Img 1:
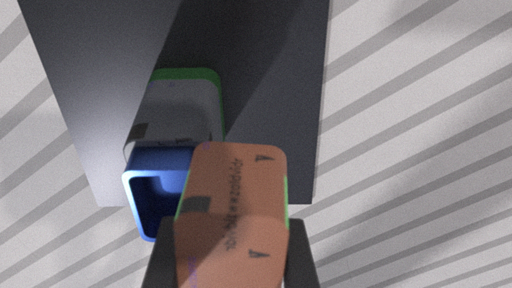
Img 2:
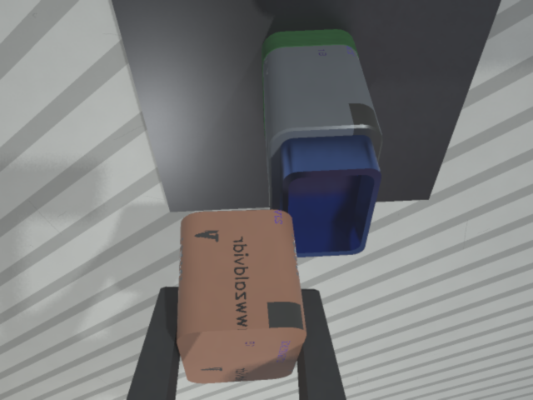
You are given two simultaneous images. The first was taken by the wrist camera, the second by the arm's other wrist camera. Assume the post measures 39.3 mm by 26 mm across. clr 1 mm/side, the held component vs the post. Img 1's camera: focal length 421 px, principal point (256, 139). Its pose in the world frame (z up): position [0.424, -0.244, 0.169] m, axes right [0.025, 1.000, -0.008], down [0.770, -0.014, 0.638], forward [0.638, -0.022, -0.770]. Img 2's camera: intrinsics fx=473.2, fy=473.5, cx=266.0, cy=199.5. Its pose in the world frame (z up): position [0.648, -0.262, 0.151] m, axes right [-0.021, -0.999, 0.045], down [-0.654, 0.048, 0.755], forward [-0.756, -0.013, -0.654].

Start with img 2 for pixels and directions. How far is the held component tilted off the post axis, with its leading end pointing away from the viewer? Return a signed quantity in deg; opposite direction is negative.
-6
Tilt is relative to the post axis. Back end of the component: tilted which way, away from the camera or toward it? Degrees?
Away from the camera, 6°
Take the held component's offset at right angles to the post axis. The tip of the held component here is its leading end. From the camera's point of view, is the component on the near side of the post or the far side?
The far side.
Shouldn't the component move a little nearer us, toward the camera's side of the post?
Yes
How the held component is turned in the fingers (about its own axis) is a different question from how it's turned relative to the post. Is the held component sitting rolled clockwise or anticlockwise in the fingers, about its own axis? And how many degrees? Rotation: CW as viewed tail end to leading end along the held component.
0°
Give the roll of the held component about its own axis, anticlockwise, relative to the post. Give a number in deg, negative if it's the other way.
-4
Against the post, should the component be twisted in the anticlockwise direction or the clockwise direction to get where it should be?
anticlockwise
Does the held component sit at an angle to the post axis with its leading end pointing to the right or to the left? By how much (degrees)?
left, 1°
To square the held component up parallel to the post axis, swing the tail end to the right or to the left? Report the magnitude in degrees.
left, 1°
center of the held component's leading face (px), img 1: (238, 194)
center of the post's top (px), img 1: (167, 209)
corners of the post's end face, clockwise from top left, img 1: (119, 171), (195, 170), (207, 241), (142, 242)
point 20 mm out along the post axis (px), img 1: (156, 255)
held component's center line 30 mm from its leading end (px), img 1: (230, 263)
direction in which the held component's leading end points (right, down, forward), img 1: [0.04, -0.56, 0.83]
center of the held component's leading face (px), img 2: (236, 250)
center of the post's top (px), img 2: (327, 217)
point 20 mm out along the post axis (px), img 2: (337, 277)
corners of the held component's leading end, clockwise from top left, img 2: (178, 211), (294, 208), (280, 280), (190, 284)
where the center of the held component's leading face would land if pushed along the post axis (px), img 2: (236, 243)
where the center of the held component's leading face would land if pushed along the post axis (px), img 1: (238, 189)
